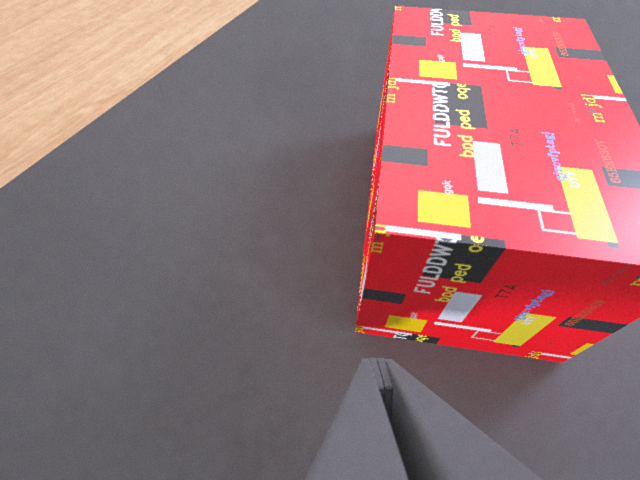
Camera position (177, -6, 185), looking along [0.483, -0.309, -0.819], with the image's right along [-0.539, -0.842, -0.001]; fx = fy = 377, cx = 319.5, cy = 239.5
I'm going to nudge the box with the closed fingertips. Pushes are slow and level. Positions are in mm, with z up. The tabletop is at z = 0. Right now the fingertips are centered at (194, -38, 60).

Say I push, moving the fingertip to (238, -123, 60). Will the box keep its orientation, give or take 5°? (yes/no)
yes

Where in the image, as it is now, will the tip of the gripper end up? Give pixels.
(465, 189)

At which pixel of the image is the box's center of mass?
(472, 171)

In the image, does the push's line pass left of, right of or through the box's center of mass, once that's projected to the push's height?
Through it

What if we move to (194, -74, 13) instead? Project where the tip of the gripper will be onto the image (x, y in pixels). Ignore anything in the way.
(425, 366)

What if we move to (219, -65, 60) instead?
(392, 282)
